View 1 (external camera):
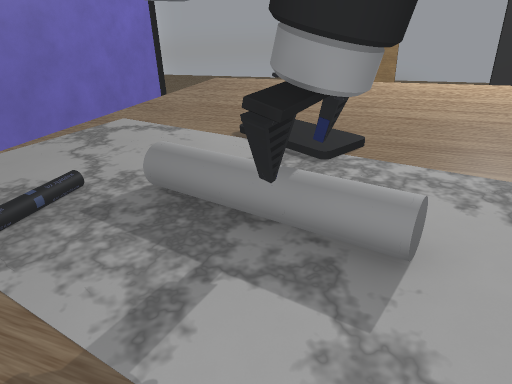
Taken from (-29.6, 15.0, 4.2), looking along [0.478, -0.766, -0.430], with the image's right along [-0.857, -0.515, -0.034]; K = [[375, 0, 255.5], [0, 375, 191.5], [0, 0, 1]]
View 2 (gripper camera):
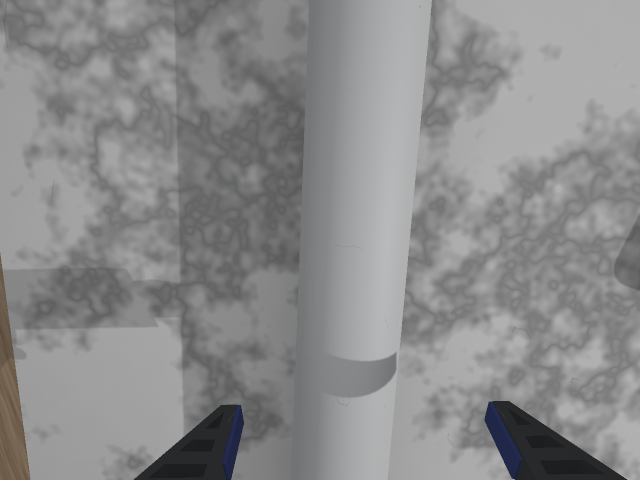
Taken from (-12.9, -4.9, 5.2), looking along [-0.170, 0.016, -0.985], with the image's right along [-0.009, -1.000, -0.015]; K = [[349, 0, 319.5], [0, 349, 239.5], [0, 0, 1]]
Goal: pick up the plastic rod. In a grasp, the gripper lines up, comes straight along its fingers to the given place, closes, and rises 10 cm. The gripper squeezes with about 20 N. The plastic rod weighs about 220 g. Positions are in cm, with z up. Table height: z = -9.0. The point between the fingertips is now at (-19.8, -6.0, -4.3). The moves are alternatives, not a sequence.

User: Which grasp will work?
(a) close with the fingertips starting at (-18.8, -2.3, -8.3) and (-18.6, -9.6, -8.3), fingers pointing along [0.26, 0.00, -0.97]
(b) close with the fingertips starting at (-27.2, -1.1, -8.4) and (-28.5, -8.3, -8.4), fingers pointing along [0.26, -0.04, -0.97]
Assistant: (a)

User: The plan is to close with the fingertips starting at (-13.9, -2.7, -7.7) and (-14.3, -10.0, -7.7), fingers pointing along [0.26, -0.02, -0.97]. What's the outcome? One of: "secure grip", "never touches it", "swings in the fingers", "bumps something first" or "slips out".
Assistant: secure grip

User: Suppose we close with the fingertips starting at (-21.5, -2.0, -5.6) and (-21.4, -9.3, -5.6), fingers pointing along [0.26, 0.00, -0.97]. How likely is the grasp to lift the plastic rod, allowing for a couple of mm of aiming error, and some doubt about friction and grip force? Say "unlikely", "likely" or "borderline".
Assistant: unlikely

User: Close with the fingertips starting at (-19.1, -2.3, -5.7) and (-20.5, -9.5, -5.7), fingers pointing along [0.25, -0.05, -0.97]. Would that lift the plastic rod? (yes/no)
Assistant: no

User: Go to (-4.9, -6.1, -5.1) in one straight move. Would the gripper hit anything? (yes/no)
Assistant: no

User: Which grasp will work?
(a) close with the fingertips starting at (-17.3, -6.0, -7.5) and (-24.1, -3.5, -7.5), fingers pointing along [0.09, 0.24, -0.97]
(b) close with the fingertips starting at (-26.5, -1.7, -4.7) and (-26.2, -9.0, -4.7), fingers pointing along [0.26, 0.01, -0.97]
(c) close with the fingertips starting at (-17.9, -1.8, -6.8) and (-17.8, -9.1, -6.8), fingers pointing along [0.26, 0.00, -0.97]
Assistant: (c)
